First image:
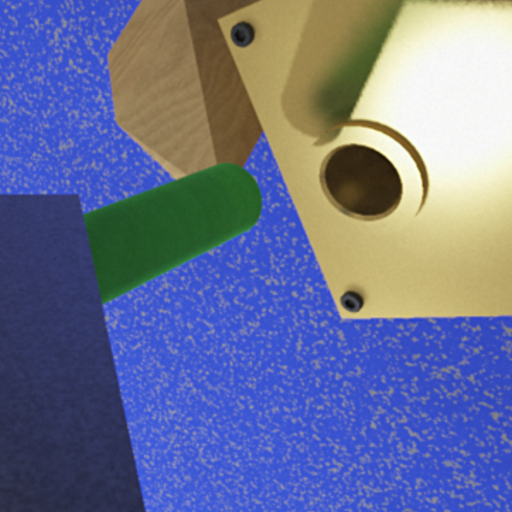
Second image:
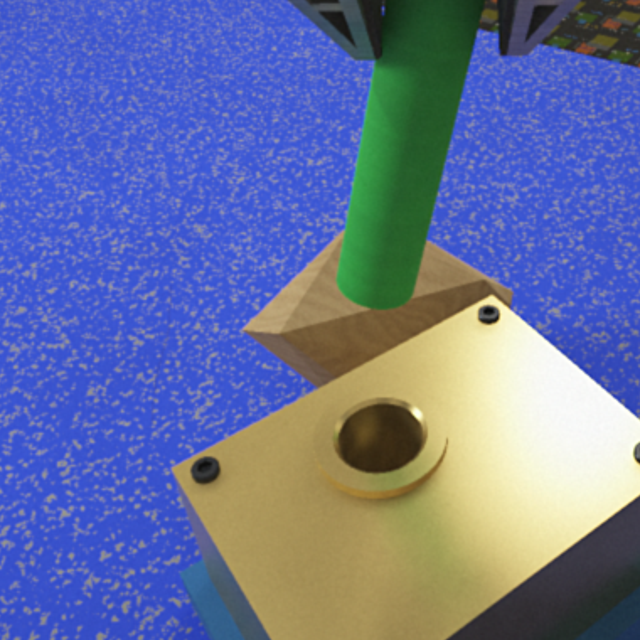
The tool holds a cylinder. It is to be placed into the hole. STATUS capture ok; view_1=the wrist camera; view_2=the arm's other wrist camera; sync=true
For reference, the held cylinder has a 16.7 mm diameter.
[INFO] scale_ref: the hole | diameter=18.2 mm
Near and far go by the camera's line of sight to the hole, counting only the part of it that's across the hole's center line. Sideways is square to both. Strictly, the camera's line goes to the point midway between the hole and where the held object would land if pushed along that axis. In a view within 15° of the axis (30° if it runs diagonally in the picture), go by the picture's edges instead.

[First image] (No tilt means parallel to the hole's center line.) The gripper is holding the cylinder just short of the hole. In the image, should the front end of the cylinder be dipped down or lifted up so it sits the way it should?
up
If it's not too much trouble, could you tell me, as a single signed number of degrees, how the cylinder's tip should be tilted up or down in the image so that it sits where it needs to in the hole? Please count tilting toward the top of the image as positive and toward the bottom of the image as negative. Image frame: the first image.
+8.6°
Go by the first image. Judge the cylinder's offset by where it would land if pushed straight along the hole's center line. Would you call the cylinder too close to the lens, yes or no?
No
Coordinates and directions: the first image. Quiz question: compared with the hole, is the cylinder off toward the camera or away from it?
Away from it
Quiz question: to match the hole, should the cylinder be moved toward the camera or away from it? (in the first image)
Toward it
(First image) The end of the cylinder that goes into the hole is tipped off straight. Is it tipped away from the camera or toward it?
away
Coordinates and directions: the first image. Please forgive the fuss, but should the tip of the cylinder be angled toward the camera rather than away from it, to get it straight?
Yes
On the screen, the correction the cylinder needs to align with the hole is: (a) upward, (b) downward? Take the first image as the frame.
(b) downward
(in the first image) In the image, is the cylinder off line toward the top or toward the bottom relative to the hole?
Toward the top
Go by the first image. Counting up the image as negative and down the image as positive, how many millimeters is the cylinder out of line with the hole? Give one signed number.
-17.3 mm
